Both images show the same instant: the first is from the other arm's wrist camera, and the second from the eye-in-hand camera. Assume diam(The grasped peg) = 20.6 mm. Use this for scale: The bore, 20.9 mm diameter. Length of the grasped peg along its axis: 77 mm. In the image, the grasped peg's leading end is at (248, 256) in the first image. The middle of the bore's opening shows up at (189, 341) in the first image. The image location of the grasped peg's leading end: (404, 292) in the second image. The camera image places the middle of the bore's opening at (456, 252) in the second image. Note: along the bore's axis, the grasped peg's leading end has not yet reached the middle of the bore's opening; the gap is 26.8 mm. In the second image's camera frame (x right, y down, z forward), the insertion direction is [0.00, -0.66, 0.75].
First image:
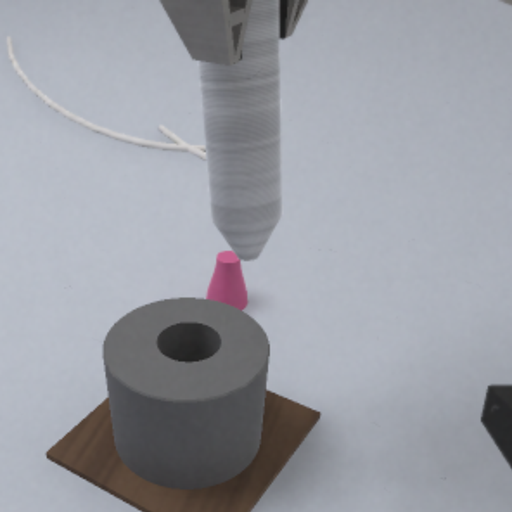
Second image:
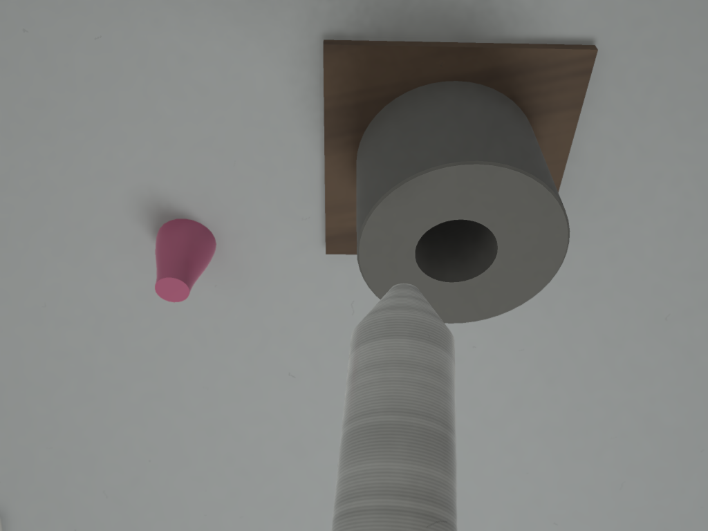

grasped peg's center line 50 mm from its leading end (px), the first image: (239, 68)
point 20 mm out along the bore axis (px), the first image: (188, 288)
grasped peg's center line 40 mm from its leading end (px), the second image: (396, 478)
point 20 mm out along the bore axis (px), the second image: (466, 308)
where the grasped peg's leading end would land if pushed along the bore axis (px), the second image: (398, 215)
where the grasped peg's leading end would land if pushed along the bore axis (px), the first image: (243, 329)
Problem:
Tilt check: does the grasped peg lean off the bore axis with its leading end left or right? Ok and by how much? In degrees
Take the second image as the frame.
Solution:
right, 6°
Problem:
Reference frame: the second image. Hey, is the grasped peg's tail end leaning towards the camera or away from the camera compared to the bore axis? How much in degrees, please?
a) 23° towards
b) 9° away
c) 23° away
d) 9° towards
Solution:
b
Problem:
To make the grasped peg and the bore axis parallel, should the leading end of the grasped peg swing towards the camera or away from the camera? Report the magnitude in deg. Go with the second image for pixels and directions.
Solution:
away, 9°
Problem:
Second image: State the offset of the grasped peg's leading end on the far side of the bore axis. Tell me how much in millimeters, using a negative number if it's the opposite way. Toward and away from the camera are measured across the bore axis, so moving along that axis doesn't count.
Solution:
-14
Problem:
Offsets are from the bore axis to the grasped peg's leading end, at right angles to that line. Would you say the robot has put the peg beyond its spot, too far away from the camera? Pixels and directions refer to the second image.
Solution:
No
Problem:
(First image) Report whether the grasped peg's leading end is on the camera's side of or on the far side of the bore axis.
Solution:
far side
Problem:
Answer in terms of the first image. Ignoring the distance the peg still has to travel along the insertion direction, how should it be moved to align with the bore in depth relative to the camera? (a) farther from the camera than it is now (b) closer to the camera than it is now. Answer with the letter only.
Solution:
b
